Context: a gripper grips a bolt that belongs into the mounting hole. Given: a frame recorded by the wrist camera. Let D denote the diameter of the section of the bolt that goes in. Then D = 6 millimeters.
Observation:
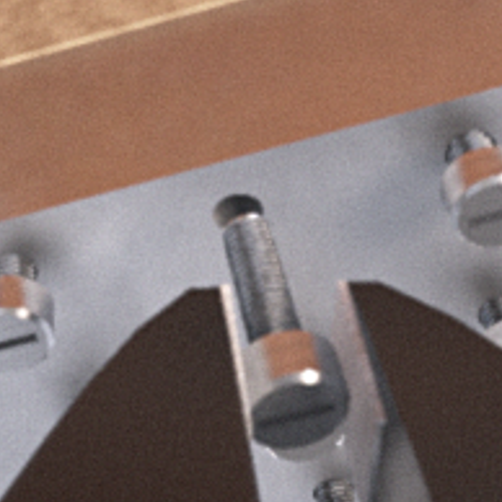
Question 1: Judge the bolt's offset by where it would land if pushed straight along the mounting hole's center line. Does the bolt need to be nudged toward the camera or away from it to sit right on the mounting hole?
Away from it

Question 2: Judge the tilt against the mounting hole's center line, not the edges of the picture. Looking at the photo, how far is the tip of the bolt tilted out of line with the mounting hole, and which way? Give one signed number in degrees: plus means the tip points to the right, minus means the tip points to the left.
-4°

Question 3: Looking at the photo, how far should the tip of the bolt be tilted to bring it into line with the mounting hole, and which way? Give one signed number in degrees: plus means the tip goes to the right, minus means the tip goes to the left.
4°
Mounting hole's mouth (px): (238, 213)
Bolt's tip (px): (246, 232)
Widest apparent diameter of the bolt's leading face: 49 px
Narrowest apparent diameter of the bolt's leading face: 35 px
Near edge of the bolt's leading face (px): (243, 214)
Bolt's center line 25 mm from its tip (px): (295, 411)
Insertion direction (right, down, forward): [-0.09, -0.51, 0.86]
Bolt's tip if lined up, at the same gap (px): (247, 271)
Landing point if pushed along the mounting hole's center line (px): (236, 175)
